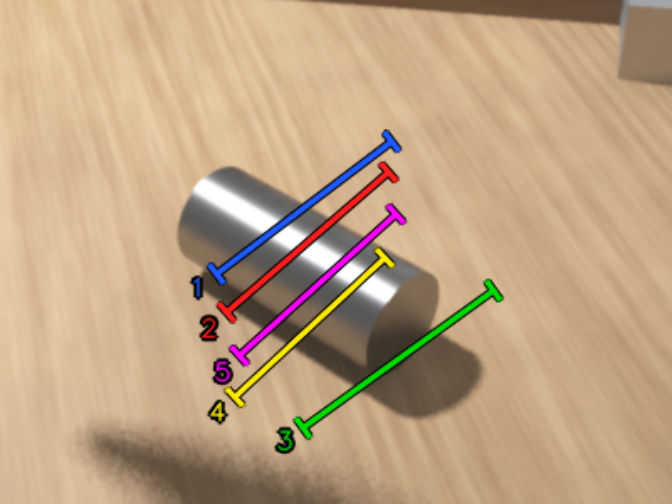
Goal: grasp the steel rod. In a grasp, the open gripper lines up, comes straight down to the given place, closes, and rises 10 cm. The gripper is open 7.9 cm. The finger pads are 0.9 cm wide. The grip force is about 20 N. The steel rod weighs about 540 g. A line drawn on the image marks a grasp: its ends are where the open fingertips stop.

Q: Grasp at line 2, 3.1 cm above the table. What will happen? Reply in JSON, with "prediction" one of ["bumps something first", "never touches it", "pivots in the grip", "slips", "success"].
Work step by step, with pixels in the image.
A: Open fingertips: [226, 312] and [388, 172]
Way in: clear.
The fingers overlap it by 0.3 cm from their tips.
They meet a corner or a slope.
That's too steep for friction to hold.
Answer: {"prediction": "slips"}
